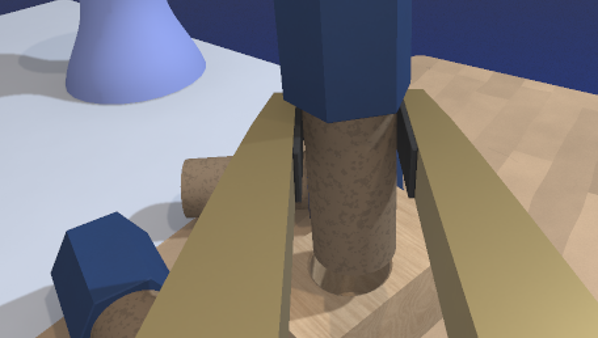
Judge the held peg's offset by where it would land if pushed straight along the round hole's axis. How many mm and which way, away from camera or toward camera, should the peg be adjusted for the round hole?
4.0 mm away from the camera.
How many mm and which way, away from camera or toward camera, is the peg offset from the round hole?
4.0 mm toward the camera.
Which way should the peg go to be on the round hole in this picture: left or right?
left
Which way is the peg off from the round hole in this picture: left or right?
right
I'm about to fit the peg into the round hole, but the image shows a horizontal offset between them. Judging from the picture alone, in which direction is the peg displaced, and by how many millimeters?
Right, 1.6 mm.
